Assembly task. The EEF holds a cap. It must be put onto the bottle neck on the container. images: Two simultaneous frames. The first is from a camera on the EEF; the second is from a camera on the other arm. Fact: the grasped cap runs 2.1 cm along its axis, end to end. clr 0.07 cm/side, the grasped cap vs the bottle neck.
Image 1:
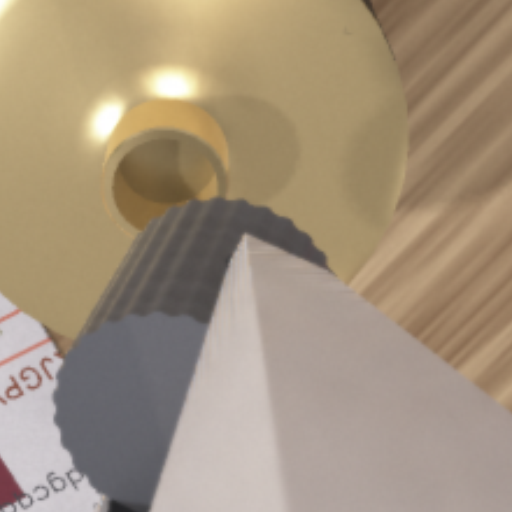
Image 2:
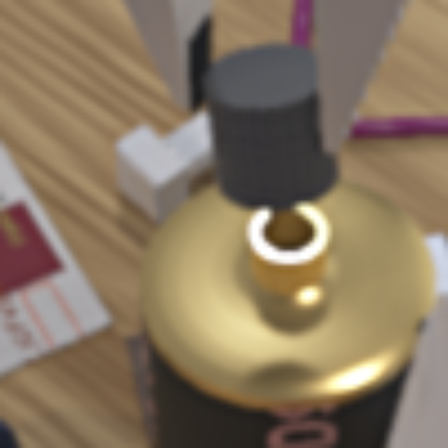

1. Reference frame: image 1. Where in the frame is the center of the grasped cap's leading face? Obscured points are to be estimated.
(230, 297)
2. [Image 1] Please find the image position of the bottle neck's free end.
(164, 188)
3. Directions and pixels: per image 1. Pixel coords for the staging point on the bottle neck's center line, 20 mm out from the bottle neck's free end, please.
(158, 264)
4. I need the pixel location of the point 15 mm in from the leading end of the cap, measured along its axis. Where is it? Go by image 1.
(192, 384)
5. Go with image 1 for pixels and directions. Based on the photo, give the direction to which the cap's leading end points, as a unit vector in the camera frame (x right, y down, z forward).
[0.23, -0.39, 0.89]
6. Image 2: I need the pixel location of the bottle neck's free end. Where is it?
(288, 231)
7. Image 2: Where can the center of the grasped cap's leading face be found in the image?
(278, 177)
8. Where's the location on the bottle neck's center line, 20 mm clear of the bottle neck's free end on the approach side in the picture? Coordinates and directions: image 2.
(289, 158)
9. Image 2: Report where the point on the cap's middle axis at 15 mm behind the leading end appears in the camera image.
(269, 104)
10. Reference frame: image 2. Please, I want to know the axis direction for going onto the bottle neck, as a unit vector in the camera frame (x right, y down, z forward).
[-0.03, 0.66, 0.75]
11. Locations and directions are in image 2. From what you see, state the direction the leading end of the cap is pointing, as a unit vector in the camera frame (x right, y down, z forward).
[0.07, 0.81, 0.58]
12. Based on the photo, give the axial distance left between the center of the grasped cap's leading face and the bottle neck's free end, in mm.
22.6
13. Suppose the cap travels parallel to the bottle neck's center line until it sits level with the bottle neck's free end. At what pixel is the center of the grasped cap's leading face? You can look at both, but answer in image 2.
(278, 260)
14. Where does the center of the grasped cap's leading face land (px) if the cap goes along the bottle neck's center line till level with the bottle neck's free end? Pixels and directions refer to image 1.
(227, 207)
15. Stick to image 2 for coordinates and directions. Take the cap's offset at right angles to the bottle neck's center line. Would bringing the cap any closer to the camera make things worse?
Yes
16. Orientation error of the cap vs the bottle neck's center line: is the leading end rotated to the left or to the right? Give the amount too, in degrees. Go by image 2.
6° right
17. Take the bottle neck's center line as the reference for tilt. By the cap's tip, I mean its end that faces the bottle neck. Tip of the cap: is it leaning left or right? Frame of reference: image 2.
Right.
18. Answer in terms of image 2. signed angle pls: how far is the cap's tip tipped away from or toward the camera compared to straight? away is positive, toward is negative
-13°
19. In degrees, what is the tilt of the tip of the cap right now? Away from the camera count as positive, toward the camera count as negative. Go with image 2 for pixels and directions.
-13°
